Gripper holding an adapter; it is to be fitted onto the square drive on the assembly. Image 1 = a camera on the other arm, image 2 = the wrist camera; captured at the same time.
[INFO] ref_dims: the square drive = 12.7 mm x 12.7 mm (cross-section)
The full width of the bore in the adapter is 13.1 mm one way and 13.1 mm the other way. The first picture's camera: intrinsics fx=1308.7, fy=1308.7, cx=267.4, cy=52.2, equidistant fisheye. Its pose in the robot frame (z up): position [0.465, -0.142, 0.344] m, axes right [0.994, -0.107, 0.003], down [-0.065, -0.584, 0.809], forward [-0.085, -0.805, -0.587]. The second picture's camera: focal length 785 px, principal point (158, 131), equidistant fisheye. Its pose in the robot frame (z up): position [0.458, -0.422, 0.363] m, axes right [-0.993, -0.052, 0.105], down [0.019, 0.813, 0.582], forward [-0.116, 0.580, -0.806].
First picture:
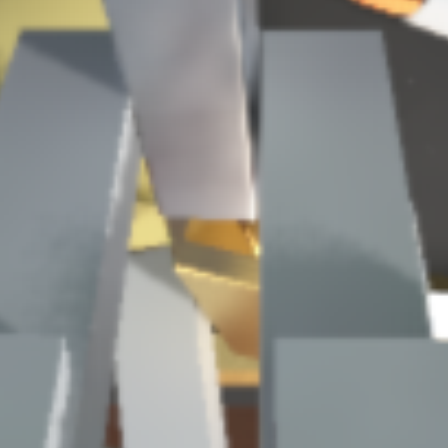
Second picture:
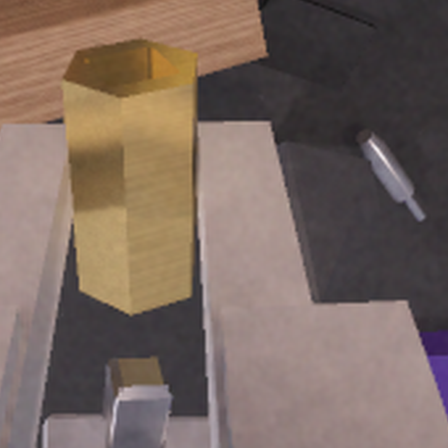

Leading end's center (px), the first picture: (239, 208)
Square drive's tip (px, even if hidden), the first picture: (212, 177)
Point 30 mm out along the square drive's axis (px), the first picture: (224, 255)
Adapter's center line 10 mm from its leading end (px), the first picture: (250, 232)
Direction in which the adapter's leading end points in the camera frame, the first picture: [-0.16, -0.47, -0.87]
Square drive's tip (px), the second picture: (140, 371)
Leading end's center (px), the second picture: (138, 274)
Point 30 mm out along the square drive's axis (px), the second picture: (157, 263)
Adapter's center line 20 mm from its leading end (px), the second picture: (135, 192)
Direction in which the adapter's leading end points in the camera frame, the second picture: [0.01, 0.88, 0.48]
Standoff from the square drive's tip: 0.0233 m
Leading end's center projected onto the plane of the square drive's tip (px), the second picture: (127, 356)
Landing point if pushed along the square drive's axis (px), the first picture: (231, 142)
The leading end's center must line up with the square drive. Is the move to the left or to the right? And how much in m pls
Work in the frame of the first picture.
0.0030 m left
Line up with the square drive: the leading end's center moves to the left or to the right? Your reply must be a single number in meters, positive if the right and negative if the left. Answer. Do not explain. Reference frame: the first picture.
-0.0030
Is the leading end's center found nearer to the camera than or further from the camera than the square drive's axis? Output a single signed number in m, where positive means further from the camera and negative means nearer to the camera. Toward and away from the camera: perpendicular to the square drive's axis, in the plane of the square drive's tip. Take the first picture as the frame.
0.0045
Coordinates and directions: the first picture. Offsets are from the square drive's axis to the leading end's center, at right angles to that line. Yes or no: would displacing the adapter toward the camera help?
Yes
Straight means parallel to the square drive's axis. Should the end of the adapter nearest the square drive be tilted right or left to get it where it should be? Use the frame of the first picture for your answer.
right
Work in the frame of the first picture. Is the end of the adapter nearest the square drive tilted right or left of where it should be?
left
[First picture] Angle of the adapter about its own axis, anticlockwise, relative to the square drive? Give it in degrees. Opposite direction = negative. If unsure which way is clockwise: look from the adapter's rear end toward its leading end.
14
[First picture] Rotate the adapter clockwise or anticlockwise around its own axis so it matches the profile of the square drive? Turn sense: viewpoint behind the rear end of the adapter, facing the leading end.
Clockwise
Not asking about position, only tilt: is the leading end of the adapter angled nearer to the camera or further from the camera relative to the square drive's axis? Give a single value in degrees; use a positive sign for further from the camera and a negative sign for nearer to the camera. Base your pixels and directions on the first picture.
2
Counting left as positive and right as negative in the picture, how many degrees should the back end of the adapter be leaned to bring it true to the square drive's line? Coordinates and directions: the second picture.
-8°
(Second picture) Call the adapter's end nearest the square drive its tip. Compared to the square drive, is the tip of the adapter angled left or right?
Right.
